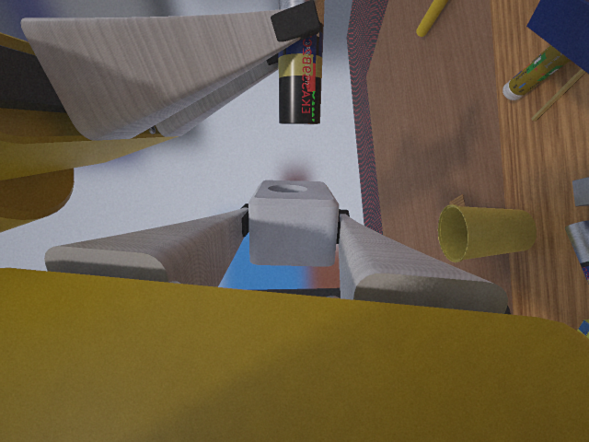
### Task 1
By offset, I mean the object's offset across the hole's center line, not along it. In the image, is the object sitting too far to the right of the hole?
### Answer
Yes
